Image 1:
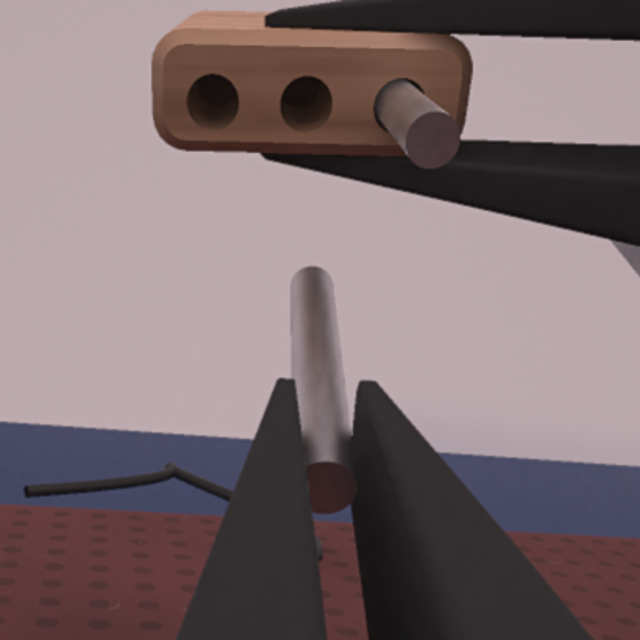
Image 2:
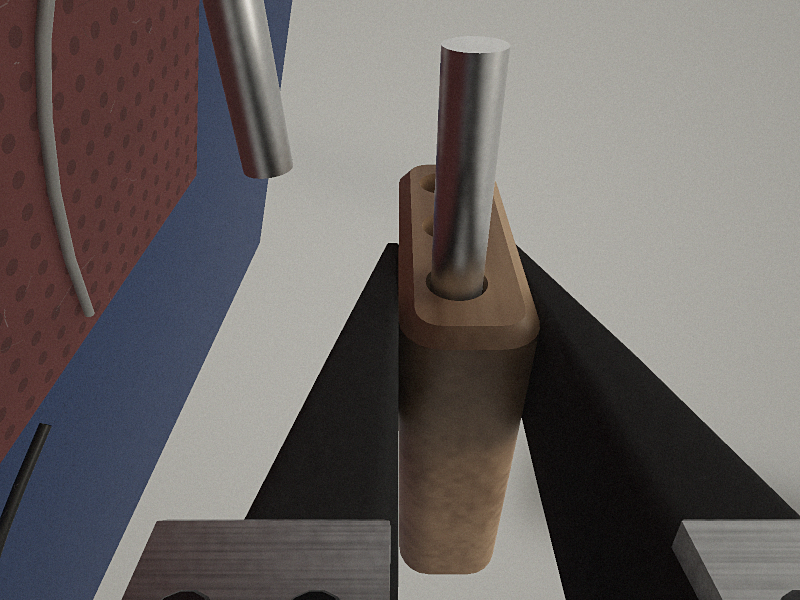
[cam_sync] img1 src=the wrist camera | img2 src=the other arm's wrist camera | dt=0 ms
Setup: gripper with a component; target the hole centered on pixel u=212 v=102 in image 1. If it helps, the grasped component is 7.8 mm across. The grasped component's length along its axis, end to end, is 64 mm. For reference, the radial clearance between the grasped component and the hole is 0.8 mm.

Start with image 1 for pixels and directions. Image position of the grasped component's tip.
[311, 286]
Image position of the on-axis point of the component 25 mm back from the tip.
[315, 346]
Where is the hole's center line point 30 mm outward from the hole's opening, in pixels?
[203, 131]
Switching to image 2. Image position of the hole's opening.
[443, 183]
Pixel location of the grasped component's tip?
[268, 168]
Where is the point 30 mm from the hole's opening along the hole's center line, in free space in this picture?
[451, 15]
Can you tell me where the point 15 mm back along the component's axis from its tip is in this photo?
[247, 68]
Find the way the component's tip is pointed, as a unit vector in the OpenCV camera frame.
[0.05, 0.80, 0.60]
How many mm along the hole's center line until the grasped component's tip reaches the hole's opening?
11.7 mm
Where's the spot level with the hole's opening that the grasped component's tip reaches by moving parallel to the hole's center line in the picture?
[278, 232]
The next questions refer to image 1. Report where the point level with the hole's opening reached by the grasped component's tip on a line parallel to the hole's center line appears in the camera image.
[308, 267]
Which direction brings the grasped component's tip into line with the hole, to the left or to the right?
Left
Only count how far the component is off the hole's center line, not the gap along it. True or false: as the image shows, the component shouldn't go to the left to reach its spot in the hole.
False
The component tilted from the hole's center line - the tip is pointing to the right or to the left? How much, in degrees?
1 deg right
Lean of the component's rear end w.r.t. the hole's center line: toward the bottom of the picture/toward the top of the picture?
Down
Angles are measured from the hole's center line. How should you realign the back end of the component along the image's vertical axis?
Tilt it up
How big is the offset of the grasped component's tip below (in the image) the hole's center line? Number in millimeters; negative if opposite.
29.6
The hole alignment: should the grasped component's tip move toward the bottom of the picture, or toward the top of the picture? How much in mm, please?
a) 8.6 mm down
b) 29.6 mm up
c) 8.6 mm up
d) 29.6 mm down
b
